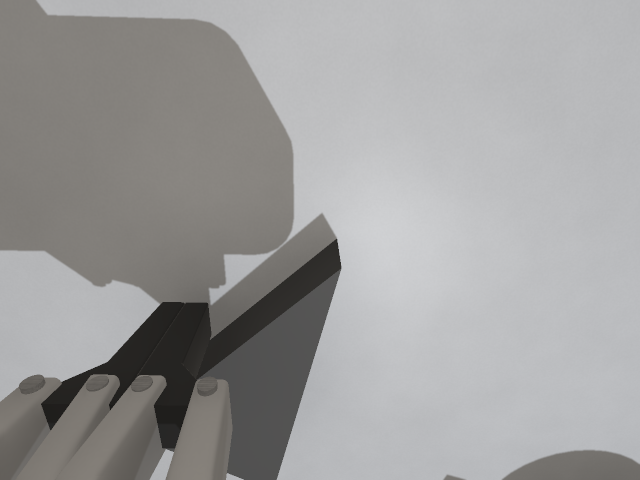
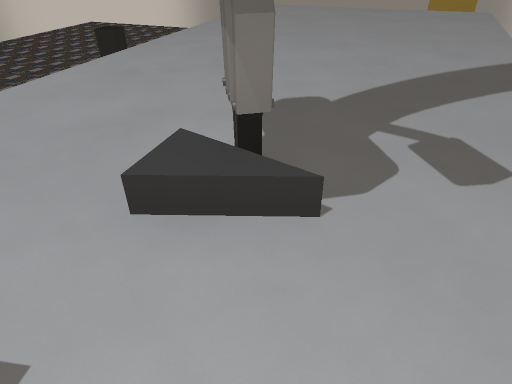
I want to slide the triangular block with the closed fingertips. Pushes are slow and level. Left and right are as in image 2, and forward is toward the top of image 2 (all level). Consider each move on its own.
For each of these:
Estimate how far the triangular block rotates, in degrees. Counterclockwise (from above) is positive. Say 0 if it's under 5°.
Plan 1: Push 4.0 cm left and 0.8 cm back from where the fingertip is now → 28
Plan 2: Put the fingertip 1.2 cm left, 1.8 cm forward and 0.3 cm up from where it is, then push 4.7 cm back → -21
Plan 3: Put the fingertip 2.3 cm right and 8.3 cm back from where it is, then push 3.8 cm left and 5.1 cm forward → 13
